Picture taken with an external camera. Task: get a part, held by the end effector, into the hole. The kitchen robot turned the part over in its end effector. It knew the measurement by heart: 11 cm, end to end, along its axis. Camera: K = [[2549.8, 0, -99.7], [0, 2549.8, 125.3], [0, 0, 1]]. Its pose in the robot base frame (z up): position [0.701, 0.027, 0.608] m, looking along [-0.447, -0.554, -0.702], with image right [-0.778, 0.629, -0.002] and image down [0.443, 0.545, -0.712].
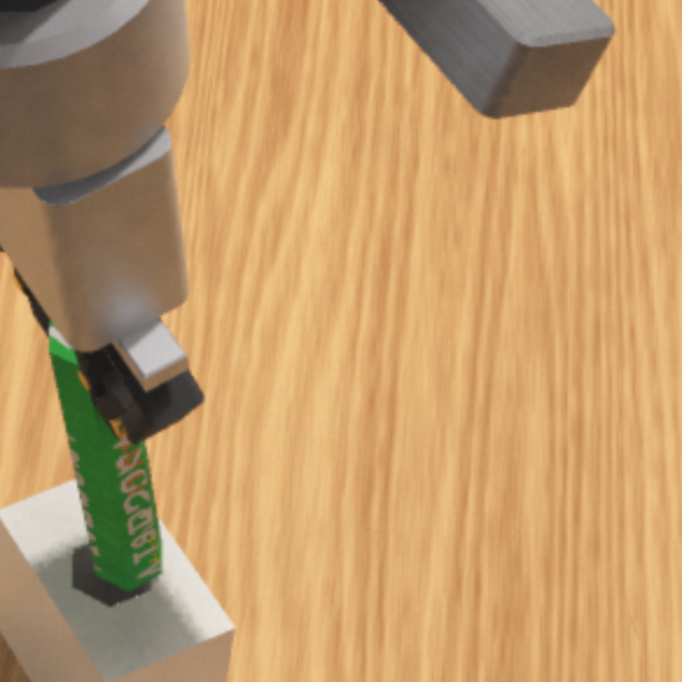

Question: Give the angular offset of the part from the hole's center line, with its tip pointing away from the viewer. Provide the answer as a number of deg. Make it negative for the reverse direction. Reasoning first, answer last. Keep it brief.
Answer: If it were straight, the part would be seen about 36° from end-on
It's seen about 28° from end-on
Its rear end leans 36 - 28 = 8° toward the viewer, so its tip points away from the viewer
Answer: 8

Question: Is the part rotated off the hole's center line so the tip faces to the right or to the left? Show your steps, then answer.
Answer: Tip at [129, 557]
50 mm back along its center line: [111, 462]
If it were straight, that would be at [141, 439]
The difference has a component of 27.4 px to the left
At about 4.02 px/mm, that's 27.4 / 4.02 = 6.8 mm
Its rear end leans asin(6.8 / 50) = 8° that way, so its tip points to the right
Answer: Right

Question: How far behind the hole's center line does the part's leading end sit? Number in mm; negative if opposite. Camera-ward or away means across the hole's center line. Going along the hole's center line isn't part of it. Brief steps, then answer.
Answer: Tip at [129, 557], hole at [111, 569]
Gap along the axis ≈ 2.1 mm
Pushed straight in, it lands at [128, 562]
Its miss has a component of 9.4 px away from the viewer
Scale that way ≈ 3.1 px/mm
Offset = 9.4 / 3.1 = 3.0 mm
Answer: 3.0

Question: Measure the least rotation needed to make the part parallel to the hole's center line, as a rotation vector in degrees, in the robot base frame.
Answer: [0, -12, 0]

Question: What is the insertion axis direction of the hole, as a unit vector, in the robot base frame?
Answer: [0.00, 0.00, -1.00]

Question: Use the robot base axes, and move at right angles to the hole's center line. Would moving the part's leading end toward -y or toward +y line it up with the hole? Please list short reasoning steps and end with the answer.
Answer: Move to the right ≈ -4.4 mm, along [-0.68, 0.73, 0.00]
Move away from the viewer ≈ -3.0 mm, along [-0.73, -0.68, 0.00]
y: -4.4 × 0.73 + -3.0 × -0.68 = -1.2 mm
Answer: -y

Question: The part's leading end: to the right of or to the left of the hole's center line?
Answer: Right

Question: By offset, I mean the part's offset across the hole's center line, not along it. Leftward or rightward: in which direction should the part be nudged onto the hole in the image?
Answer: Leftward

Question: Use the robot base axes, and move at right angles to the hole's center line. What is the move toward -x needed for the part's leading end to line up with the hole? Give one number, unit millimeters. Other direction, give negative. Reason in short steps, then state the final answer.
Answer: Move to the right ≈ -4.4 mm, along [-0.68, 0.73, 0.00]
Move away from the viewer ≈ -3.0 mm, along [-0.73, -0.68, 0.00]
x: -4.4 × -0.68 + -3.0 × -0.73 = 5.2 mm
Answer: -5.2
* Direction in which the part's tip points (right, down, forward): [0.16, 0.60, 0.78]
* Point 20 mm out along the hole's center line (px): [115, 523]
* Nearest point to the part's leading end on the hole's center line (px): [111, 564]
